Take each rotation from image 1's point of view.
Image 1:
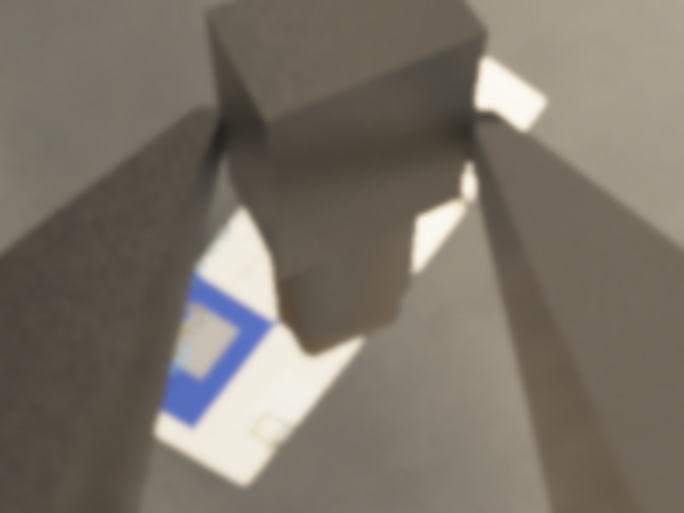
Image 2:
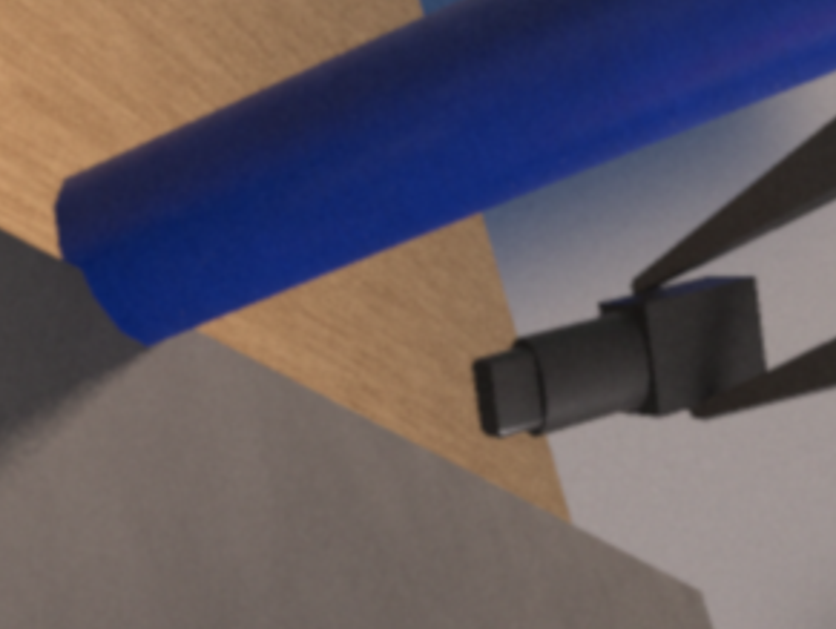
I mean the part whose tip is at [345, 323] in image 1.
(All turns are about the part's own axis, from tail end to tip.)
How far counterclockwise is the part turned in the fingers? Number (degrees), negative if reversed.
27

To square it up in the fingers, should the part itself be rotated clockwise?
yes
